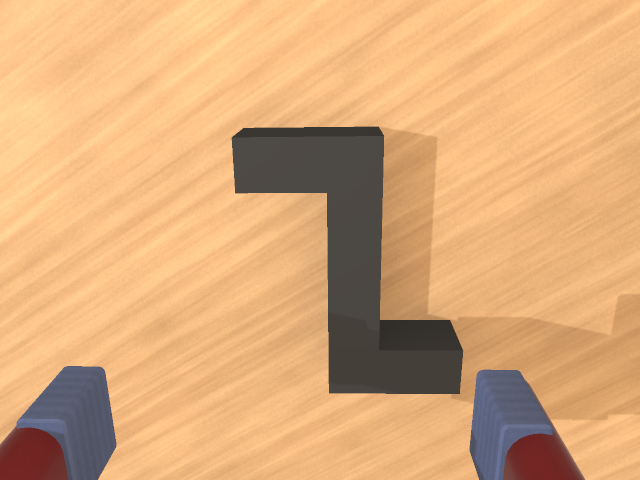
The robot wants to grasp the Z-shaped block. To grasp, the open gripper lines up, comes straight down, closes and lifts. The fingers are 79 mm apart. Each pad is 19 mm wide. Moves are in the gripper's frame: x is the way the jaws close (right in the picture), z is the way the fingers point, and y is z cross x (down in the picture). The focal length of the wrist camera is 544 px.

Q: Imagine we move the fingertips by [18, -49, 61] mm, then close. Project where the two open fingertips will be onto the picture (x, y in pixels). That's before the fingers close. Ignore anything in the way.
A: [229, 141] and [498, 139]

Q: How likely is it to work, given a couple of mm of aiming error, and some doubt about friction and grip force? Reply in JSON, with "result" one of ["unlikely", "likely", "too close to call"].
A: {"result": "likely"}

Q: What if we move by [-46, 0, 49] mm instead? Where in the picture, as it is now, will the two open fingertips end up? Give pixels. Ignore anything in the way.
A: [28, 308] and [283, 309]

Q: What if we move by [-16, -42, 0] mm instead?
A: [4, 224] and [408, 224]
